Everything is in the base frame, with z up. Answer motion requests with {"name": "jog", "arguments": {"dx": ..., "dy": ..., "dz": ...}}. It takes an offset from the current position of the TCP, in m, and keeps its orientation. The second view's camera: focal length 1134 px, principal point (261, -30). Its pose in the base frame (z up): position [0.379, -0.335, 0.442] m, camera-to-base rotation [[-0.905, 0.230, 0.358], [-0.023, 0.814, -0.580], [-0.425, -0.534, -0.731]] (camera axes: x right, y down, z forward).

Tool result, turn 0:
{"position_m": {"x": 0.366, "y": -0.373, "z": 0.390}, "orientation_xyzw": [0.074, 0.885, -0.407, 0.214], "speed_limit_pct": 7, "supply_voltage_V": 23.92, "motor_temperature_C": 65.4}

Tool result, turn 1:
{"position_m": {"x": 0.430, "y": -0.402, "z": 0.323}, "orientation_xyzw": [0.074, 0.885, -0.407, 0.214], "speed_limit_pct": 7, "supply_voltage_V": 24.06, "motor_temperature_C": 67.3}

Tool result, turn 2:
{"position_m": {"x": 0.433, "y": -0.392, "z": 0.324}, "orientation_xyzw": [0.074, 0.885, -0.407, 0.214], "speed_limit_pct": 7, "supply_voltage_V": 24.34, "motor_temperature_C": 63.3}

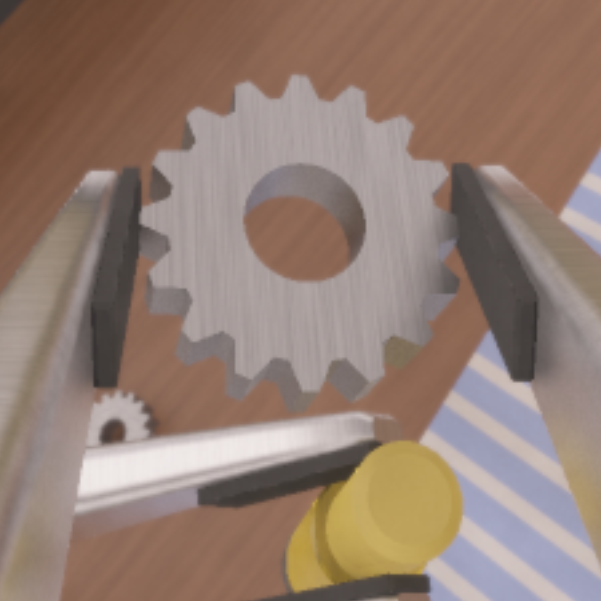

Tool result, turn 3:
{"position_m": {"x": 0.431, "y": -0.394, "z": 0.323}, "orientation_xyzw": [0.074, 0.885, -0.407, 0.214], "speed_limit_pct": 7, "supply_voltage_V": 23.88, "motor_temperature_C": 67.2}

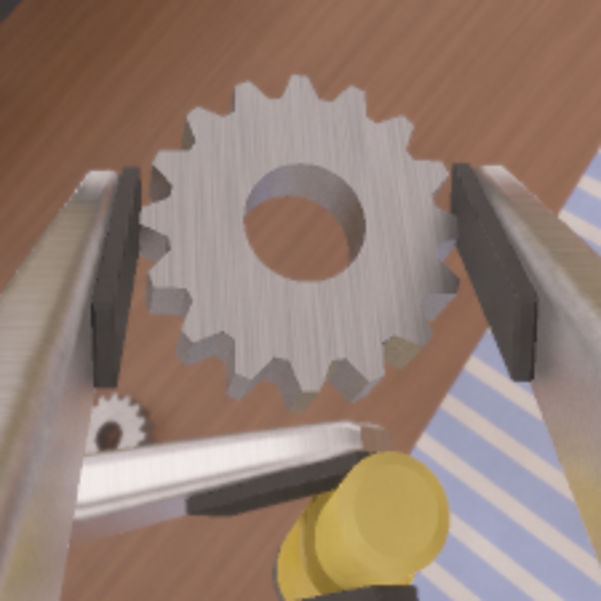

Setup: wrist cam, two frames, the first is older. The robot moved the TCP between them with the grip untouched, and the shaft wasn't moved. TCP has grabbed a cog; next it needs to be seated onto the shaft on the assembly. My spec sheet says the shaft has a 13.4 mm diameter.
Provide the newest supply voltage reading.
23.88 V
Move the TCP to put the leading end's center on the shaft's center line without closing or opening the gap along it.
{"name": "jog", "arguments": {"dx": -0.011, "dy": 0.028, "dz": -0.008}}
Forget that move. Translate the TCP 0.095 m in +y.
{"name": "jog", "arguments": {"dx": 0.000, "dy": 0.095, "dz": 0.000}}
